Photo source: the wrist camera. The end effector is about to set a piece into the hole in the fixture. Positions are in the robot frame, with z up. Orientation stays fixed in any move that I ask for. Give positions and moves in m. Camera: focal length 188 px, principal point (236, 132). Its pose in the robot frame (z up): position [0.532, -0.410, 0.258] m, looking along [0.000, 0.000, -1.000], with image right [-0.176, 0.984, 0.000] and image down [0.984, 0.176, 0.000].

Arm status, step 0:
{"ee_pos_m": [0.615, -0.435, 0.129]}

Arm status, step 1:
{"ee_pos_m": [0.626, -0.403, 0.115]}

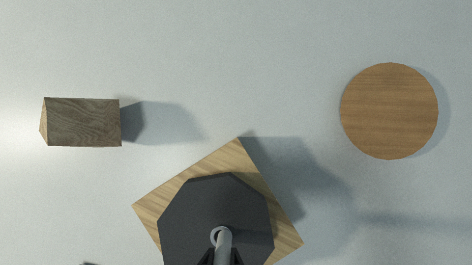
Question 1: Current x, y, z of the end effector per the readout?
[0.626, -0.403, 0.115]
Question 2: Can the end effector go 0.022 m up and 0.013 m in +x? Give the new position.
[0.639, -0.403, 0.137]
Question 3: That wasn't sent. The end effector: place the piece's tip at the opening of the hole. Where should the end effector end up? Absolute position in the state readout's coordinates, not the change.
[0.628, -0.406, 0.115]
